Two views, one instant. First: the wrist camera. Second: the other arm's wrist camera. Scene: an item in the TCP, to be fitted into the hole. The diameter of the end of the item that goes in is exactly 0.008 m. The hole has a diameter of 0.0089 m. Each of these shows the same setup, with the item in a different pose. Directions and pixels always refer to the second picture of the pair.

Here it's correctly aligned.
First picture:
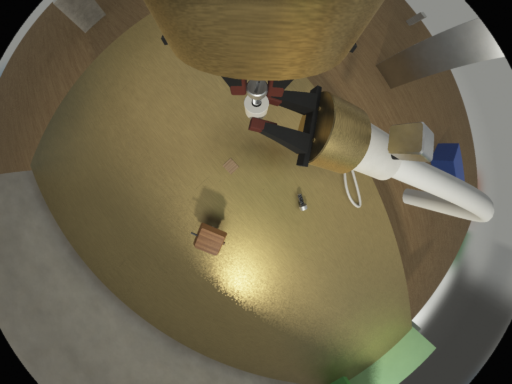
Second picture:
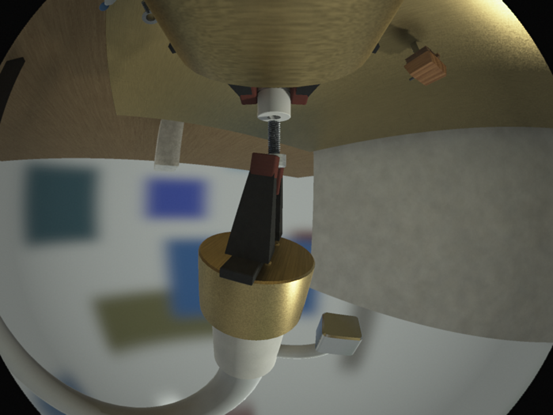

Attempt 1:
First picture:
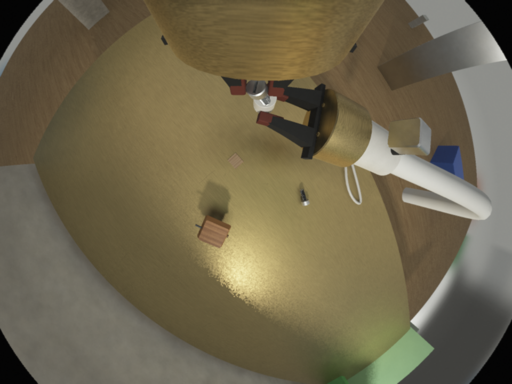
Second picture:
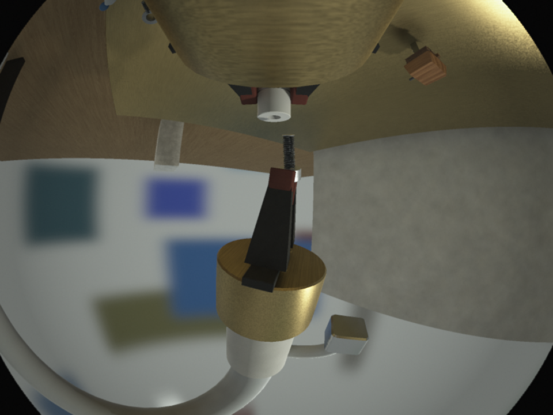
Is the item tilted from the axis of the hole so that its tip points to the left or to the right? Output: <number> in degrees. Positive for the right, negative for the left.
-2
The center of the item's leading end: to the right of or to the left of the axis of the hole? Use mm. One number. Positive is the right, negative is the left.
9
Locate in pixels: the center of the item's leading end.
(288, 134)
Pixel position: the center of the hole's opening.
(274, 117)
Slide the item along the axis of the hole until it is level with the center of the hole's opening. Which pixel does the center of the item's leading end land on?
(288, 116)
